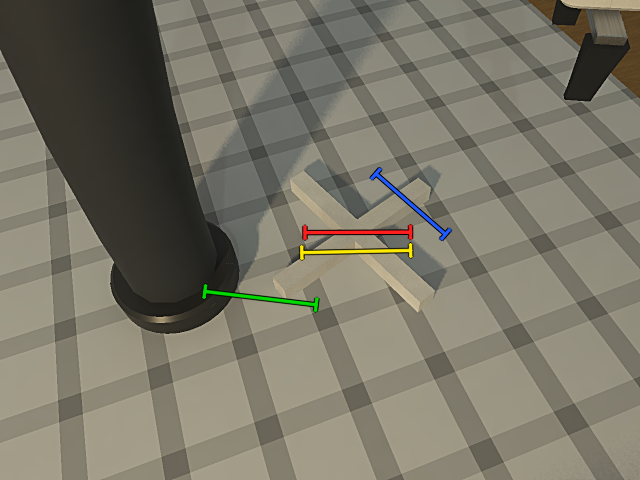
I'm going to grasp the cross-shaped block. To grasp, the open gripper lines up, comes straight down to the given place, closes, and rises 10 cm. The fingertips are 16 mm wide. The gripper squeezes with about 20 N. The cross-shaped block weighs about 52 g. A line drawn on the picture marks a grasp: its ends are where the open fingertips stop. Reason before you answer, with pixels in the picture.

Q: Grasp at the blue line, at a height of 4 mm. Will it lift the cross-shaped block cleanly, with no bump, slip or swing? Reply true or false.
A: Open fingertips: (375, 173) and (445, 234)
Way in: clear.
The fingers overlap it by 11 mm from their tips.
Width at the pads: 13 mm
Once gripped, the pads press on it head-on.
Weight: about 52 g
Center of mass: (356, 235), 55 mm horizontally from the middle of where it's gripped
The pads can hold that.
Answer: true
